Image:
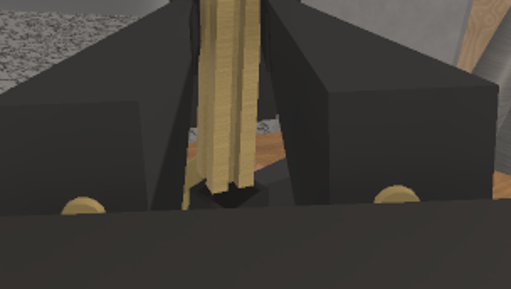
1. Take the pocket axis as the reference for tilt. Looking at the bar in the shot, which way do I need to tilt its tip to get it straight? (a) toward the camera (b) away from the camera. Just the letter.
b
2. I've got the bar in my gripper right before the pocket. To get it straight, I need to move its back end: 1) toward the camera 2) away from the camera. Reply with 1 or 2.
1
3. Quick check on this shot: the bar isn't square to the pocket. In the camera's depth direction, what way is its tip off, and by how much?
Toward the camera, 2°
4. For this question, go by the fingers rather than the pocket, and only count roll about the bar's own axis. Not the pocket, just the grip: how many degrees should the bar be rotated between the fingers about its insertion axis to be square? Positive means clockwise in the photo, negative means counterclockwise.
22°
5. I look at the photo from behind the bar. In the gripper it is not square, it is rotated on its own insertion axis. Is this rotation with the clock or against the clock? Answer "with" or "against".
against
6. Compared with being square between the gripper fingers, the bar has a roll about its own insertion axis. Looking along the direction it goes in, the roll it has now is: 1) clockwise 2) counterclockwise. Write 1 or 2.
2
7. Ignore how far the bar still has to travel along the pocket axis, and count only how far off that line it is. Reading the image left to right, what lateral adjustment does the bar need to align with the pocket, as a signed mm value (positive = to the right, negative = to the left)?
+2 mm
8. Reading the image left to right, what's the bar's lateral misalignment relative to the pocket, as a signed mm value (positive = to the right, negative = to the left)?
-2 mm
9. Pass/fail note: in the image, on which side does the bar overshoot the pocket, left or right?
Left
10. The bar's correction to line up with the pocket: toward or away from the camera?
Toward
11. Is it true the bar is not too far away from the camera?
No
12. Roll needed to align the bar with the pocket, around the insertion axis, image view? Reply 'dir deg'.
ccw 24
